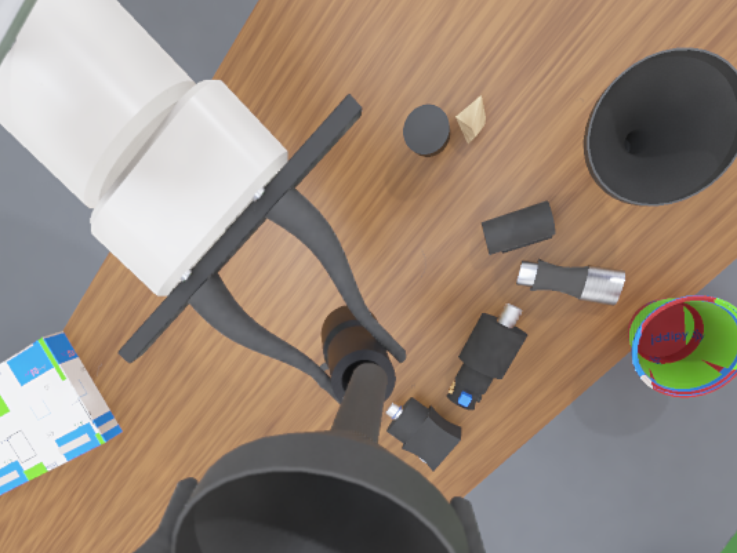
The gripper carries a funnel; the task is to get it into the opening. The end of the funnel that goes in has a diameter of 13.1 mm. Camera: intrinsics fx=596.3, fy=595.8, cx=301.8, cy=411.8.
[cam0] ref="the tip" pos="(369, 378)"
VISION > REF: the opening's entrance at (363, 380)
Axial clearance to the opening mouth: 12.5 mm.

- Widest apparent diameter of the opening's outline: 44 px
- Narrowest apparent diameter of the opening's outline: 41 px
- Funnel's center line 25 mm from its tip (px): (357, 424)
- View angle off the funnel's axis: 30 degrees
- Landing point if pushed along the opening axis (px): (365, 364)
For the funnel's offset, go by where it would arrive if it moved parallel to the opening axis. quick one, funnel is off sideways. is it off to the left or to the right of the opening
to the right
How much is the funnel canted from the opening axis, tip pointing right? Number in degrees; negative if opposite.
+15
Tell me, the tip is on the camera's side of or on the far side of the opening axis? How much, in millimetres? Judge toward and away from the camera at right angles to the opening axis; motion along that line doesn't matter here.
5.0 mm to the camera's side
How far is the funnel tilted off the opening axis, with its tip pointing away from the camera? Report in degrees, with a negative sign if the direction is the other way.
-5
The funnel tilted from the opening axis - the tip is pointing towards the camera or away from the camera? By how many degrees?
5 degrees towards
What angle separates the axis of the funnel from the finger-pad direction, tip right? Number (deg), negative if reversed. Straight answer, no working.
+9
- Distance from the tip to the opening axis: 5.4 mm
